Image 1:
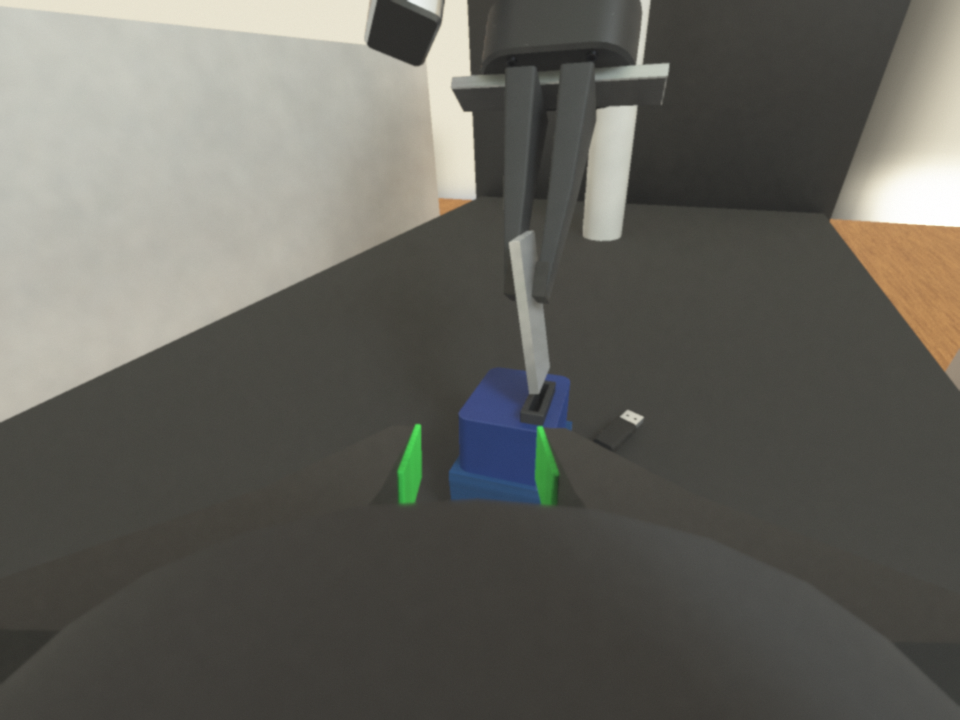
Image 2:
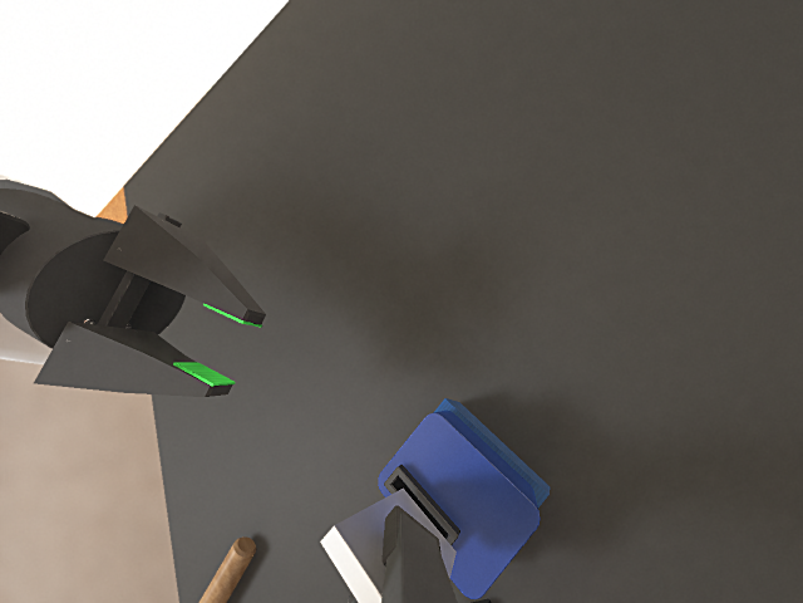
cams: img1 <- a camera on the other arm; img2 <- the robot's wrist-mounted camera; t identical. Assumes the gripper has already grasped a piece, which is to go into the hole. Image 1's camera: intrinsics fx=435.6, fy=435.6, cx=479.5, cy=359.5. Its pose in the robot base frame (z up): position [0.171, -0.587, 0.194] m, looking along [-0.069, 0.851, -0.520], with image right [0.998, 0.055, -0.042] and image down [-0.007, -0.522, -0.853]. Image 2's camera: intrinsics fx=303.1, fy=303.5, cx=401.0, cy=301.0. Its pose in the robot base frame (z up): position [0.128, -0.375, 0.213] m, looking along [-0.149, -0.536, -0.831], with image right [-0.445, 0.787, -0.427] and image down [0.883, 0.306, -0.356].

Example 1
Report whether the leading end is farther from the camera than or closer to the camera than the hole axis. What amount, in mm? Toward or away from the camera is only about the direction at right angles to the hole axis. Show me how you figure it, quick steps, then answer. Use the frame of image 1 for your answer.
Image 1: leading end at (540, 380), hole at (539, 395)
Image 2: leading end at (424, 522), hole at (418, 508)
Let g be the gap along the axis, d the offset away from image 1's camera, and s the offset to the right in image 1
s ≈ -0.1 mm
In image 1 it looks 7.8 mm out along the axis: 0.88 g + 0.47 d = 7.8
In image 2 it looks 5.1 mm across the axis (right is positive): 0.98 d + 0.17 s = 5.1
Solving: g = 6.1 mm, d = 5.2 mm
Final answer: 5.2 mm farther

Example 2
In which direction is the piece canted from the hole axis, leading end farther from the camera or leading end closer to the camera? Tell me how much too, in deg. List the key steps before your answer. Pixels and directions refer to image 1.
Leading end at (540, 380)
50 mm back along its center line: (528, 281)
If it were straight, that would be at (546, 280)
The difference has a component of 0.1 px farther from the camera
At about 0.52 px/mm, that's 0.1 / 0.52 = 0.2 mm
Its rear end leans asin(0.2 / 50) = 0° that way
Final answer: 0°
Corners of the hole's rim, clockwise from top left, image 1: (540, 381), (549, 383), (538, 411), (527, 409)
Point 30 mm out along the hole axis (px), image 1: (542, 338)
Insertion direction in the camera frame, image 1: [0.00, 0.92, 0.40]
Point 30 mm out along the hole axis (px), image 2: (394, 537)
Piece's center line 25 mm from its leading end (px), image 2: (412, 539)
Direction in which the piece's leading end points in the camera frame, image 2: [0.24, 0.41, 0.88]
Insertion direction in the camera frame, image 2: [0.33, 0.28, 0.90]
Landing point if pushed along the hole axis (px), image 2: (428, 517)
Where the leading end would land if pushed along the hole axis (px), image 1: (539, 390)

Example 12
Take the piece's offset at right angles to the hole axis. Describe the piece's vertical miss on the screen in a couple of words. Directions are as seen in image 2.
Too far down

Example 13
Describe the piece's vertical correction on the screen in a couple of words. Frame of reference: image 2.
Move it up
